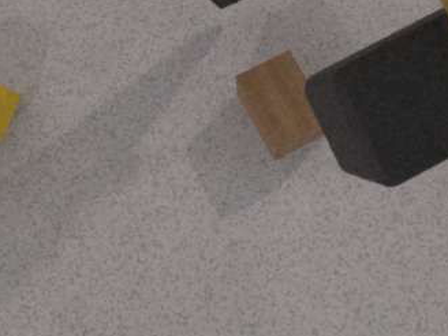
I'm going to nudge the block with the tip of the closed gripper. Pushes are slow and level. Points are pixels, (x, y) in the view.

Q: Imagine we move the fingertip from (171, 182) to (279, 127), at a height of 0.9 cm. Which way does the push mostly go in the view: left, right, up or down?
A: right

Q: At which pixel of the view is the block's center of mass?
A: (281, 106)

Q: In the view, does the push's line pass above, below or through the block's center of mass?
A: Below it

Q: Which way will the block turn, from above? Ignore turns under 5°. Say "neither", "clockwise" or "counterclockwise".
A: counterclockwise
